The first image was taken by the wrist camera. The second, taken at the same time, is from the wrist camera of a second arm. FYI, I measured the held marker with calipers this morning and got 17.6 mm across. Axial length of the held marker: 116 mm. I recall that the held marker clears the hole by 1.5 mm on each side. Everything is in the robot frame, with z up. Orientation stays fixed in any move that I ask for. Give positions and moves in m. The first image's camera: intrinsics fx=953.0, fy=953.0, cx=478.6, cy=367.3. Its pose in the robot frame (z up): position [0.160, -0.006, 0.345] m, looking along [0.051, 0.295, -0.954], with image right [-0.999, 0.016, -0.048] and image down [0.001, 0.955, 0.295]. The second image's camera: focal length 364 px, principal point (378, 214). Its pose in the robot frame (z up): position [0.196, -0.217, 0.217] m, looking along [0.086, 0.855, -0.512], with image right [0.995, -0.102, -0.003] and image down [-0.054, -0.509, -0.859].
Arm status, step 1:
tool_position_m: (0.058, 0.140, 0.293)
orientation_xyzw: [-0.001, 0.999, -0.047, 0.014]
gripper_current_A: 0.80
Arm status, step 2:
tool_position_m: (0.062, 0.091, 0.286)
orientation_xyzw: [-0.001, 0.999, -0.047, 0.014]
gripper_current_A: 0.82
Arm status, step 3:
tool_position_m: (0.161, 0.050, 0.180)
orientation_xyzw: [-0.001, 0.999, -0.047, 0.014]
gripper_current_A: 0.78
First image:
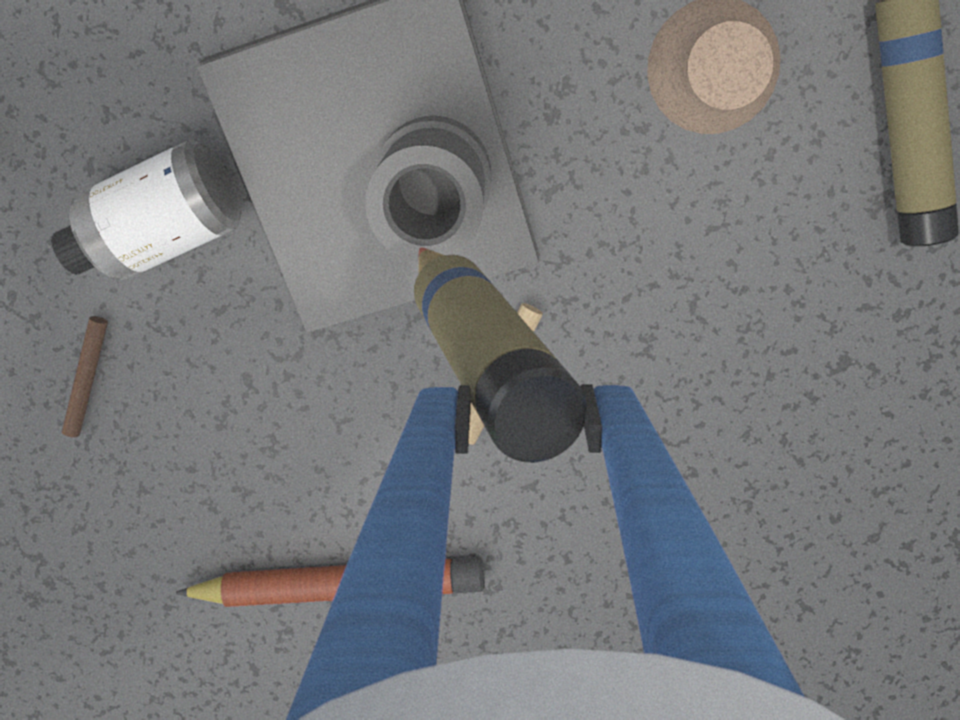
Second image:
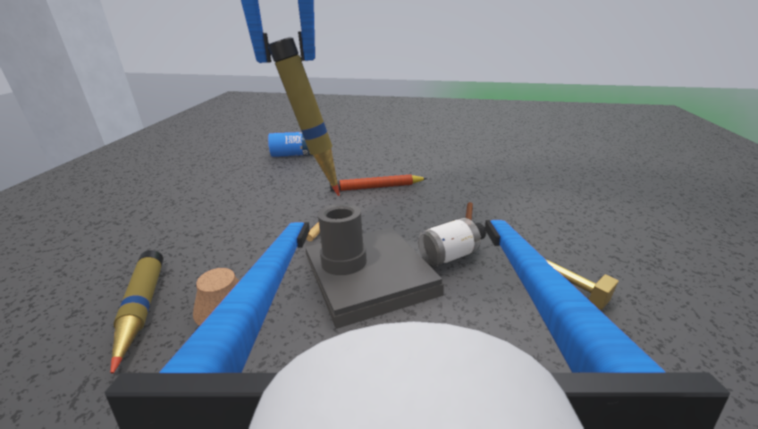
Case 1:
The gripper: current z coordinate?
0.180
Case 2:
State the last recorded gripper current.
0.78 A
